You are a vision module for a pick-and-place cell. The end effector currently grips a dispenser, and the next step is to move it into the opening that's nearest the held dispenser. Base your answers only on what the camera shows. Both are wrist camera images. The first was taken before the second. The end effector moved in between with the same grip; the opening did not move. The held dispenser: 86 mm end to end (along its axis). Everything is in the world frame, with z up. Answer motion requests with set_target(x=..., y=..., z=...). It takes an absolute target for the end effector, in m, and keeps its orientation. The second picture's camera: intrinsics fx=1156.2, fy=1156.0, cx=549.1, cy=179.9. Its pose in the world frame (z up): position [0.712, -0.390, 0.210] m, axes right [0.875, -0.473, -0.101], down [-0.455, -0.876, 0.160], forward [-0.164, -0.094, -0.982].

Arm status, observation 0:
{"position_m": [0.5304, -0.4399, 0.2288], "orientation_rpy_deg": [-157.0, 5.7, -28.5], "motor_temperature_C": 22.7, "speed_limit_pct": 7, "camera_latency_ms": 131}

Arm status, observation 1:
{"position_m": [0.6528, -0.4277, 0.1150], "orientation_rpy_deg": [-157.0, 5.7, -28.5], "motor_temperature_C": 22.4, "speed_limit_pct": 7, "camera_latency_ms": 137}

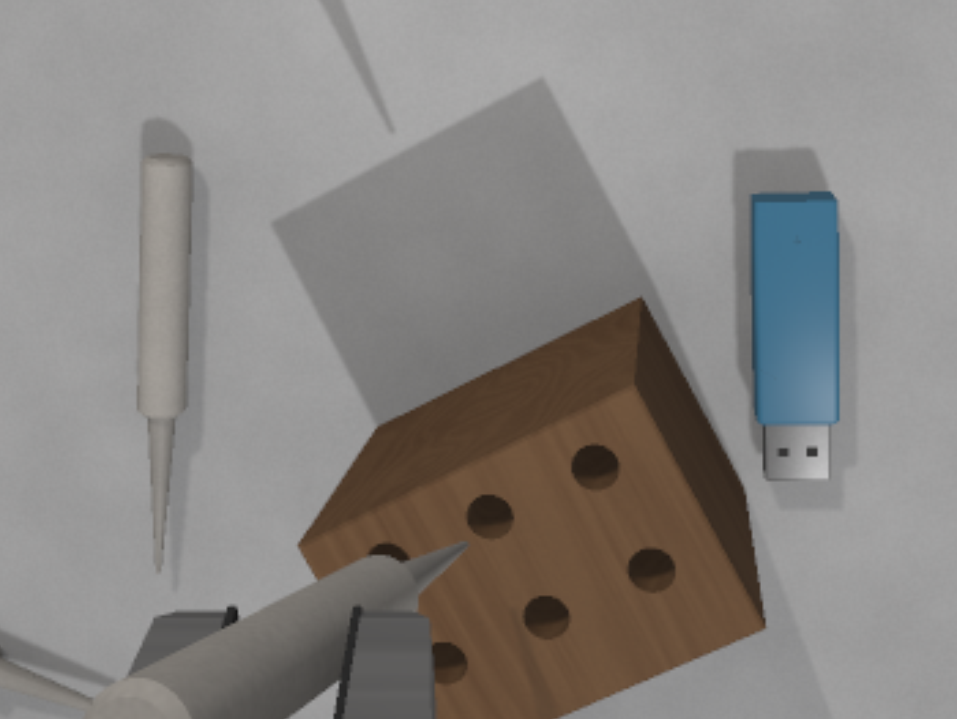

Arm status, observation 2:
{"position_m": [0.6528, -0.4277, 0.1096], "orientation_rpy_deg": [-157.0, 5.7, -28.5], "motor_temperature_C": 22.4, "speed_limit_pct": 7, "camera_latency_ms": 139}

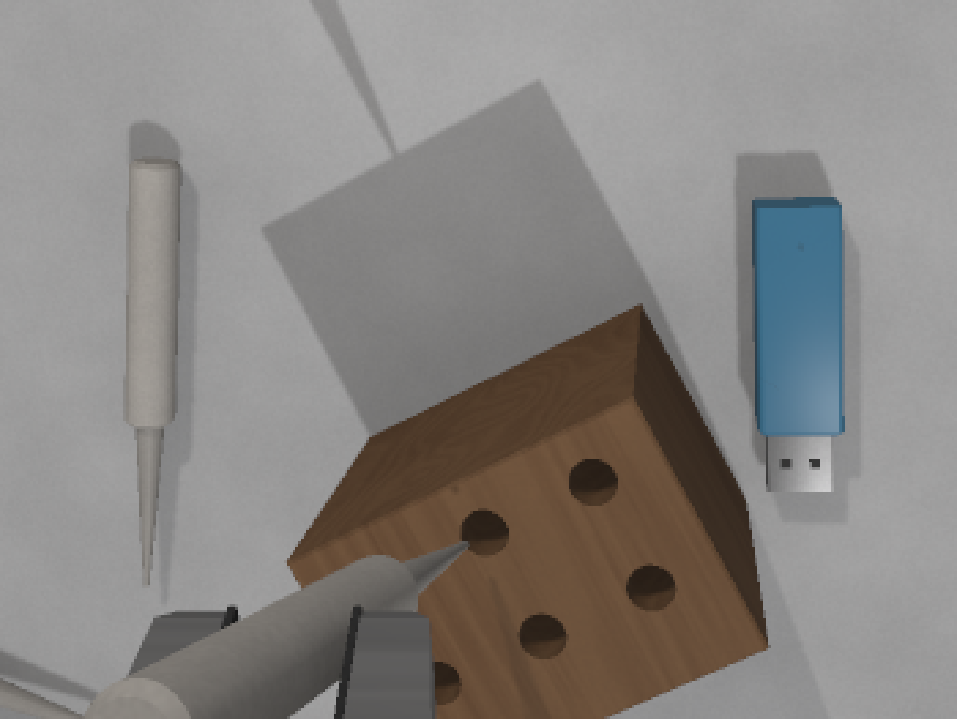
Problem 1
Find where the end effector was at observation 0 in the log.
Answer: [0.5304, -0.4399, 0.2288]

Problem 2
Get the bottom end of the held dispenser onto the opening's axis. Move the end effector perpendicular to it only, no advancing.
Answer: set_target(x=0.6537, y=-0.4296, z=0.1096)
